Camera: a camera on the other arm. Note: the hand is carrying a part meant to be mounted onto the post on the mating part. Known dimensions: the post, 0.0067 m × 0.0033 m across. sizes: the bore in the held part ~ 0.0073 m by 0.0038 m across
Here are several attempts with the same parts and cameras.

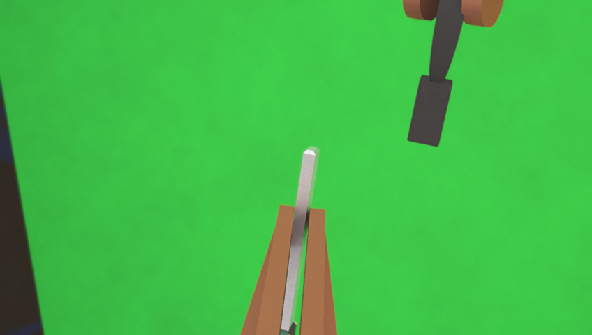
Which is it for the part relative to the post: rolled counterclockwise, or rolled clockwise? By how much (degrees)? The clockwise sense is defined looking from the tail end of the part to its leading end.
2° clockwise
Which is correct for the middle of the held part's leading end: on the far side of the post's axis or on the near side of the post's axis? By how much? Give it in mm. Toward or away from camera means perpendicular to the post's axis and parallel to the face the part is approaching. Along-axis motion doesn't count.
15.2 mm to the near side
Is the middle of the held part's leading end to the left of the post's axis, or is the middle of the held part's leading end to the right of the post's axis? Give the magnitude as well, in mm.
27.6 mm right
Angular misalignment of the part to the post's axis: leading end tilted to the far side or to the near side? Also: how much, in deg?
2° to the far side
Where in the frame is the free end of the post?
[312, 148]
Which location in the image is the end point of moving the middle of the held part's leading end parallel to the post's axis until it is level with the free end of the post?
[415, 181]

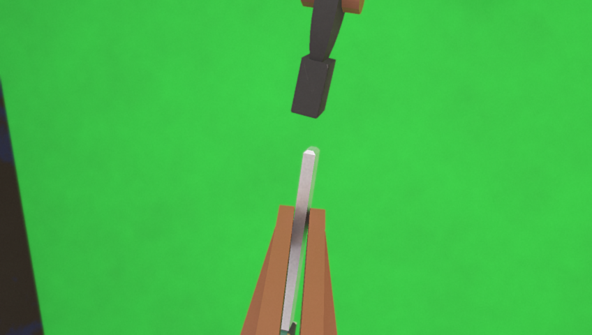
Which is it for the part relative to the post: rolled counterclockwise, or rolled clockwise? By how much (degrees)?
0°
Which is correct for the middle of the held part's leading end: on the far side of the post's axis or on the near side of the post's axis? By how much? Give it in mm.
2.0 mm to the near side
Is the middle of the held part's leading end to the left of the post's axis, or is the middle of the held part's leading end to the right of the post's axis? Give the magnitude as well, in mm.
2.6 mm left
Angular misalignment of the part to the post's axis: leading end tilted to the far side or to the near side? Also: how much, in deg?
4° to the far side
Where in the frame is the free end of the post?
[312, 148]
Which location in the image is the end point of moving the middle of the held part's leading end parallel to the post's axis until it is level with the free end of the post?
[302, 148]

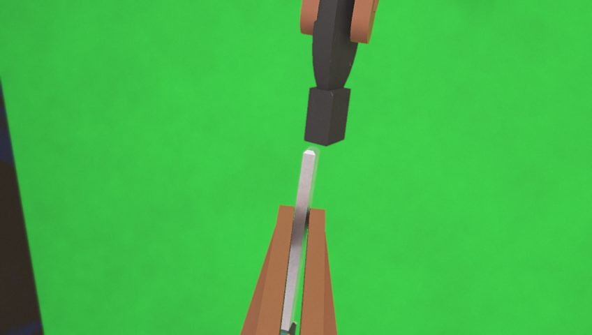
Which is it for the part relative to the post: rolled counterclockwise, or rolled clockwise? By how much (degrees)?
18° clockwise
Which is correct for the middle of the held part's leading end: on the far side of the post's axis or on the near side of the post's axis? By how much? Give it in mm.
0.3 mm to the near side
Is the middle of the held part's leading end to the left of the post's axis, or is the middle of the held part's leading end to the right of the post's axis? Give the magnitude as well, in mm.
3.0 mm right
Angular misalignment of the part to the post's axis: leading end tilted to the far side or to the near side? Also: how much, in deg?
2° to the far side
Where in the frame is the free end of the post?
[312, 148]
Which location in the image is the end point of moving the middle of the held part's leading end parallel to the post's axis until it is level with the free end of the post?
[322, 150]

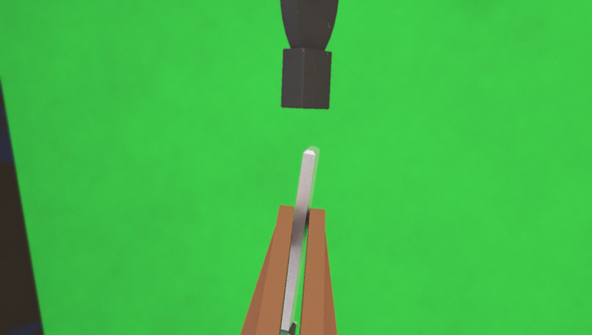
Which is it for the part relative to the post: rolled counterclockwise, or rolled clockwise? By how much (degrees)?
31° clockwise
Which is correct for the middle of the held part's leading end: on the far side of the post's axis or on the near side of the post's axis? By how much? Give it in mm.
10.8 mm to the near side
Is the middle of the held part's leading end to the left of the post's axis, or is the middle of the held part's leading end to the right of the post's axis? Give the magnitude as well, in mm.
3.4 mm left
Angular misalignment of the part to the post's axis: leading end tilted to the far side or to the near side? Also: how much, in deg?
9° to the near side
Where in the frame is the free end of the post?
[312, 148]
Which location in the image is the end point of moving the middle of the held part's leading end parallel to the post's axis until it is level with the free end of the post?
[298, 156]

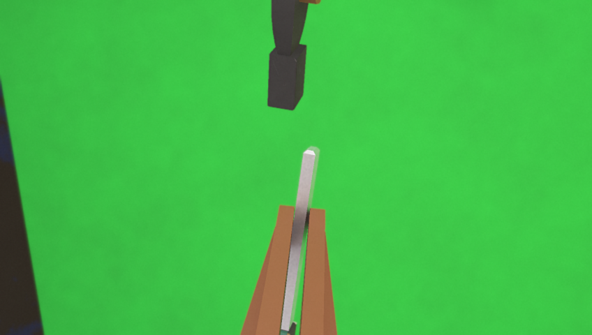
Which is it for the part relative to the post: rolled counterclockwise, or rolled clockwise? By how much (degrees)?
0°
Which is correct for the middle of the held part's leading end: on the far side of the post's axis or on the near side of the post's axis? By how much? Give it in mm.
0.6 mm to the near side
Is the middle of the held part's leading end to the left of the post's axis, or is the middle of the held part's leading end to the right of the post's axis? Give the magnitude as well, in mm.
9.0 mm left
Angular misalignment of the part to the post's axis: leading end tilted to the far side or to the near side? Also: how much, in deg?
16° to the far side
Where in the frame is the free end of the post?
[312, 148]
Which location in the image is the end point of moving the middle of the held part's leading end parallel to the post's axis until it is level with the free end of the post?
[279, 144]

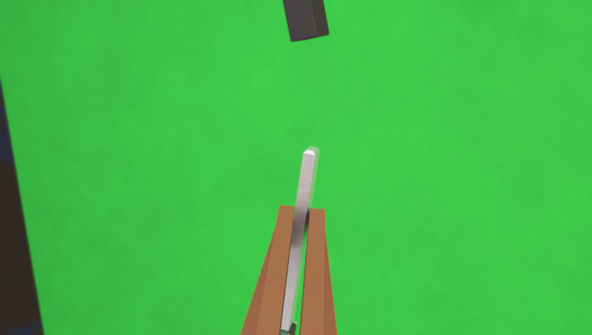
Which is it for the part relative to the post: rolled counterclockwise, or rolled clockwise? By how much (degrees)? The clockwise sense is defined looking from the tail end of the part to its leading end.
7° clockwise
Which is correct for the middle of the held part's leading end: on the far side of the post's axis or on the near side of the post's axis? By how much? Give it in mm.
4.2 mm to the near side
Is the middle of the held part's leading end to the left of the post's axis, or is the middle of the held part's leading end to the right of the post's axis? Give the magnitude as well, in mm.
4.6 mm left
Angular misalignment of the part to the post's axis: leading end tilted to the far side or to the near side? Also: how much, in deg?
4° to the near side
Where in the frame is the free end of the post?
[312, 148]
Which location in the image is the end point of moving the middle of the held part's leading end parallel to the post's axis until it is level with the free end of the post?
[294, 149]

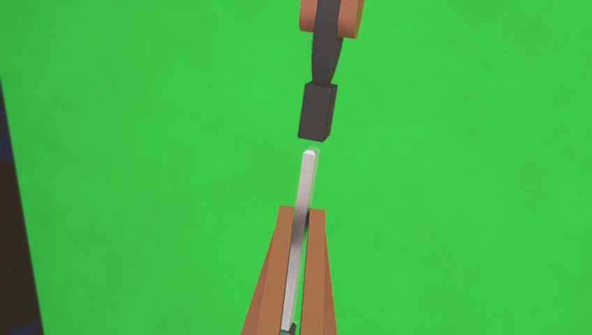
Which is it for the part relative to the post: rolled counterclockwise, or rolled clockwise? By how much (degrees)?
0°
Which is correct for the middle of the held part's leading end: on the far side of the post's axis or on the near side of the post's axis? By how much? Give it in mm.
0.0 mm
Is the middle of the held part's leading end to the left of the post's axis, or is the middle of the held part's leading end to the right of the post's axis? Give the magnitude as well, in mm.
0.0 mm
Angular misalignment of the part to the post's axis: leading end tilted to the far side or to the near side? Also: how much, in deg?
0°
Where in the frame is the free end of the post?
[312, 148]
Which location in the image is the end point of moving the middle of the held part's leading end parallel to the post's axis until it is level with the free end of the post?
[312, 148]

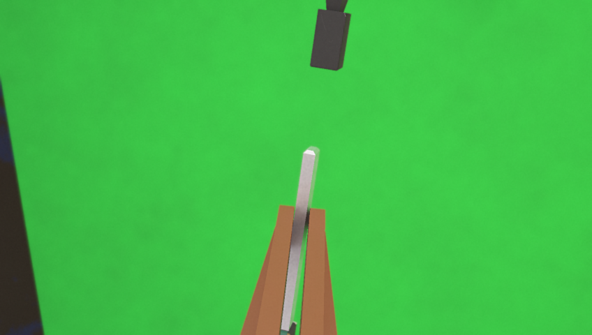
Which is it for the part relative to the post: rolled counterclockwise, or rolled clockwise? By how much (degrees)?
1° counterclockwise
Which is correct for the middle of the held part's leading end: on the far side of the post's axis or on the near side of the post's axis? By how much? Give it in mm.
1.1 mm to the near side
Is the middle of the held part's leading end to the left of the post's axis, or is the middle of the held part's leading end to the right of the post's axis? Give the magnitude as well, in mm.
0.6 mm right
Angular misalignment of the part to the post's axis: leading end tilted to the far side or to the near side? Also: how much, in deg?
1° to the near side
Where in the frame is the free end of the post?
[312, 148]
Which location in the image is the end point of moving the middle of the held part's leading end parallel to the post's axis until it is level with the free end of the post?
[314, 149]
